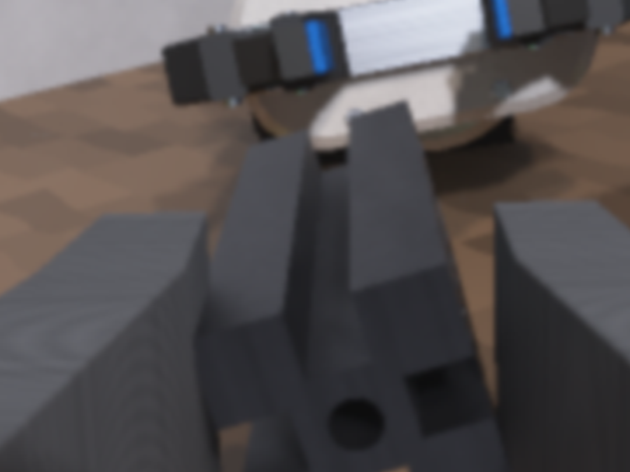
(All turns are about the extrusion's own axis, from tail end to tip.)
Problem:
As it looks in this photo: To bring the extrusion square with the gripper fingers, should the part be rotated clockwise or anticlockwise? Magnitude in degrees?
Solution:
15 deg clockwise
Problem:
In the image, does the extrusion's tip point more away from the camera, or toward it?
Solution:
Away
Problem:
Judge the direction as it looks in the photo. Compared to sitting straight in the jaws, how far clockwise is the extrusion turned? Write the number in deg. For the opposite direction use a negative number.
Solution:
-15
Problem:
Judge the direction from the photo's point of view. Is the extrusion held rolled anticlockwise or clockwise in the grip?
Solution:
Anticlockwise
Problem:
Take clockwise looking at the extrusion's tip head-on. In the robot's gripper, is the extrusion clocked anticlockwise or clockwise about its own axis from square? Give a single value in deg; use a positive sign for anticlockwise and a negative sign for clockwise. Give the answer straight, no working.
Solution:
-15
